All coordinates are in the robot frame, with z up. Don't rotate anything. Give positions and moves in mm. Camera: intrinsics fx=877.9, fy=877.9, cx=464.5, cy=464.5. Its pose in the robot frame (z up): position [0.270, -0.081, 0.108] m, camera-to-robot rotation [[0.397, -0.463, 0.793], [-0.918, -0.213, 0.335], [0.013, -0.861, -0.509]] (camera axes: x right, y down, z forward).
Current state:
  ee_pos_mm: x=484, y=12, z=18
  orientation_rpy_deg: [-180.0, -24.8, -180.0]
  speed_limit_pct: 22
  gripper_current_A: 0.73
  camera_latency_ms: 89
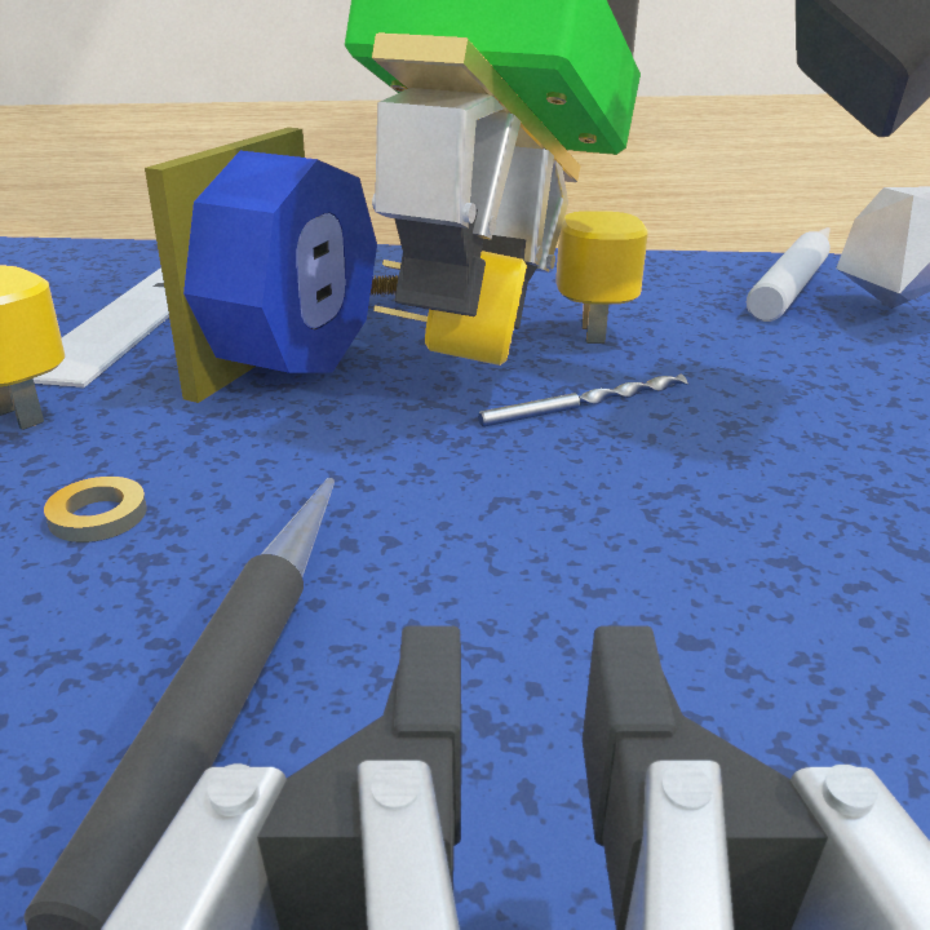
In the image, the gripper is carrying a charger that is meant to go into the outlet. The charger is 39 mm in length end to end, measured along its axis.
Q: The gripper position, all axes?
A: x=484, y=12, z=18

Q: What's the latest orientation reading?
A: [-180.0, -24.8, -180.0]

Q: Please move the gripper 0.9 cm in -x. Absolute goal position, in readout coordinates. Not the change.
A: x=475, y=12, z=18
